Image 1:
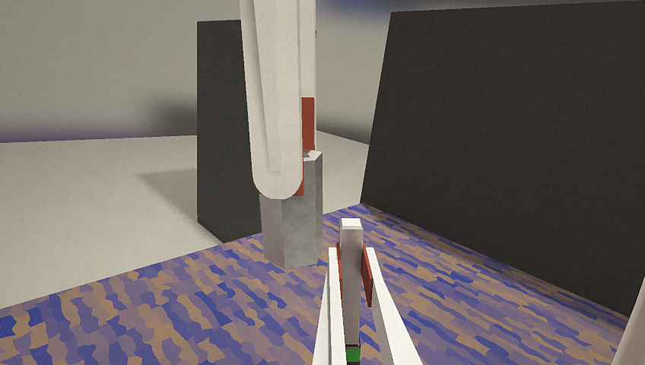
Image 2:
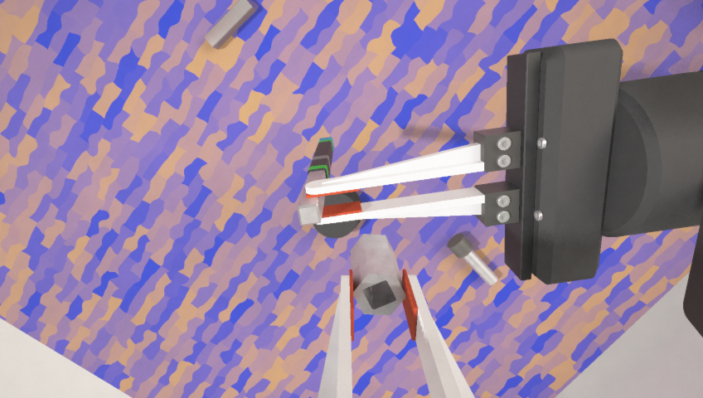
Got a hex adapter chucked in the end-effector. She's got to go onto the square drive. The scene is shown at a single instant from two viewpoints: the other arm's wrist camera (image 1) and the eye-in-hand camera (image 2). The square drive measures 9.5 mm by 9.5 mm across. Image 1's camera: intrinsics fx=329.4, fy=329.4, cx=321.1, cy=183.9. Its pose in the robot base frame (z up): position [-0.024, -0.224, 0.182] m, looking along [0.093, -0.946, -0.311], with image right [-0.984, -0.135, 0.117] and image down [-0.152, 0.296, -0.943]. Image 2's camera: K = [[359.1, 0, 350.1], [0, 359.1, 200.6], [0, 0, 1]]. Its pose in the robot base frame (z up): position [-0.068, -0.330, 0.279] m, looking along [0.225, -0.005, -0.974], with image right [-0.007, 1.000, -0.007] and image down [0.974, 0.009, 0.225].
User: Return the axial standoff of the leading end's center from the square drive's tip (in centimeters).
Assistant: 0.06
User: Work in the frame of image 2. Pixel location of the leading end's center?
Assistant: (372, 251)
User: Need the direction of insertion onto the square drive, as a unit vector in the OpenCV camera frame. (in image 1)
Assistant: [0.00, 0.95, 0.32]
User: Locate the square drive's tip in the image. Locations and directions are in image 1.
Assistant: (351, 221)
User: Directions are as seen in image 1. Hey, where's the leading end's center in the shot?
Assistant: (294, 253)
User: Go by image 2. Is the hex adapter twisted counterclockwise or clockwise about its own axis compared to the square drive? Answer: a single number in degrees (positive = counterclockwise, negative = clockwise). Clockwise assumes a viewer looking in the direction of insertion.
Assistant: 18
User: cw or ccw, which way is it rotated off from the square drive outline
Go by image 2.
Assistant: ccw
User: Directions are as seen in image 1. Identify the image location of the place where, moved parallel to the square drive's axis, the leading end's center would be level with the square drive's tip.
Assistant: (294, 255)
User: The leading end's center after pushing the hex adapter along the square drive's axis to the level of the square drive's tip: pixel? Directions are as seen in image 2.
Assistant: (372, 250)
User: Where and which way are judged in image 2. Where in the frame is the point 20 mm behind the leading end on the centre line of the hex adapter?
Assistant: (376, 275)
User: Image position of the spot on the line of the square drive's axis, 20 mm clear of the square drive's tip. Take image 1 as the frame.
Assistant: (352, 175)
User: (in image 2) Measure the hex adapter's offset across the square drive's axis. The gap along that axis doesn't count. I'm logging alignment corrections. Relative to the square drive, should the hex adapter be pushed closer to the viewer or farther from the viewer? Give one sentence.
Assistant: It should be pushed closer to the viewer.
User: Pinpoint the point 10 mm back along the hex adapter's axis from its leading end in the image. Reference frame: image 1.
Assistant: (293, 226)
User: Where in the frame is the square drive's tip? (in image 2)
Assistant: (308, 215)
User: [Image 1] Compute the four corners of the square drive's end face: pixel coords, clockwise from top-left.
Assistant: (340, 217), (359, 217), (361, 226), (342, 226)
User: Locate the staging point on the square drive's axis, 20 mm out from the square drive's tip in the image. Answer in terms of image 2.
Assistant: (304, 234)
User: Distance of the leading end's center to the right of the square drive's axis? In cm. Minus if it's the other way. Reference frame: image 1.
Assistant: -2.08
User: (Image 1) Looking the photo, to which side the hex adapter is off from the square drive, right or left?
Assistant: Left
